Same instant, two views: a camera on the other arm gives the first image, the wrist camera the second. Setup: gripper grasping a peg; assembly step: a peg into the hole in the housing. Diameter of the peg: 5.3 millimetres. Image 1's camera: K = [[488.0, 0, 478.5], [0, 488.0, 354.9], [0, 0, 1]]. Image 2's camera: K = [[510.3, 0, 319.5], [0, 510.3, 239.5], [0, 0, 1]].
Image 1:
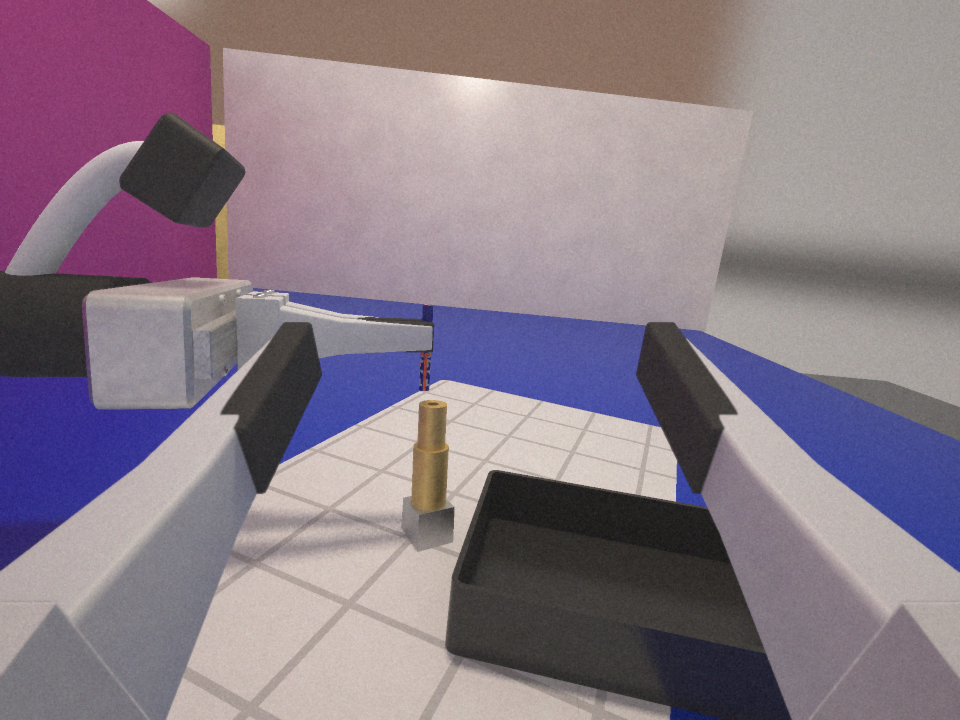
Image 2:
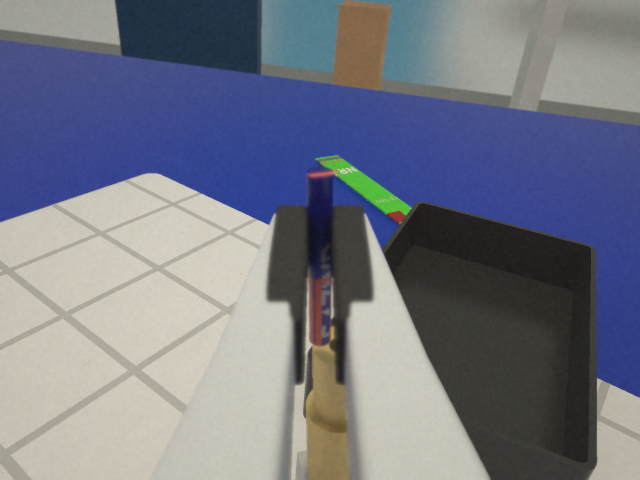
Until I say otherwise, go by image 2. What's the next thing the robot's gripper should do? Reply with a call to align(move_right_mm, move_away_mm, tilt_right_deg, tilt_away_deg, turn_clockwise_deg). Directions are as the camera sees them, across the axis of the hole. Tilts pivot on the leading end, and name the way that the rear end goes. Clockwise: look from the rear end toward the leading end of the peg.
align(5.1, 4.2, 0, 0, 0)
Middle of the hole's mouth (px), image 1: (433, 403)
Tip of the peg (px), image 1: (424, 389)
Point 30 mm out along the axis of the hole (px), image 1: (435, 345)
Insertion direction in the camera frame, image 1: [-0.06, 0.98, 0.18]
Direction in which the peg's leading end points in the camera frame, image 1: [-0.07, 0.98, 0.18]
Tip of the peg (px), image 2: (319, 338)
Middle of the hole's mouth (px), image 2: (340, 345)
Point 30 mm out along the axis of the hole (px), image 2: (343, 246)
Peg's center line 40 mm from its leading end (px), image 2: (319, 189)
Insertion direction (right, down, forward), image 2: [0.00, 0.84, 0.53]
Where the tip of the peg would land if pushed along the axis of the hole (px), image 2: (320, 356)
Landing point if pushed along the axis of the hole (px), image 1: (423, 401)
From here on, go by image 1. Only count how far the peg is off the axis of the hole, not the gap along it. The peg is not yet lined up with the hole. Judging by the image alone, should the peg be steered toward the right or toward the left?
Toward the right
